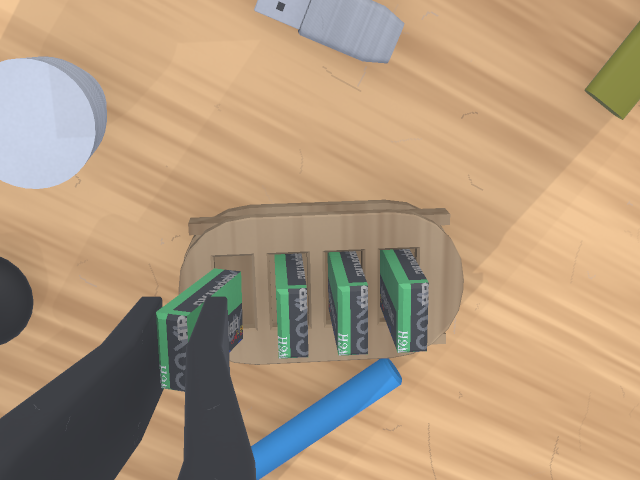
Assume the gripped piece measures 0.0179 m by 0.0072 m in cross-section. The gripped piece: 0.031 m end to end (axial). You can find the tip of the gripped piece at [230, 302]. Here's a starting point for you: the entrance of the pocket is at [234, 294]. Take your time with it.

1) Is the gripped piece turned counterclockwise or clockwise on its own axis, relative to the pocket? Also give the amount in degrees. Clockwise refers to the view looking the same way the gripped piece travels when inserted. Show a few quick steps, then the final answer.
Across its tip, its midline runs from [229, 272] to [231, 331]
Matched to the pocket, that would run from [228, 272] to [231, 331]
So it's rolled about 1° clockwise
Answer: 1° clockwise
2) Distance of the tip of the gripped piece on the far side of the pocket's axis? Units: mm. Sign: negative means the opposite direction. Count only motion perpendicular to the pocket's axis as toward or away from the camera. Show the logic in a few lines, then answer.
Tip at [230, 302], pocket at [234, 294]
Gap along the axis ≈ 8.6 mm
Pushed straight in, it lands at [231, 289]
Its miss has a component of 4.1 px towards the camera
Scale that way ≈ 3.56 px/mm
Offset = 4.1 / 3.56 = 1.2 mm
Answer: -1.2
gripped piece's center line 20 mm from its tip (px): [195, 333]
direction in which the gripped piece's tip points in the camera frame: [0.29, -0.28, 0.91]
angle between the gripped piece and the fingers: 17°
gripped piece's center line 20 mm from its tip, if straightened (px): [226, 336]
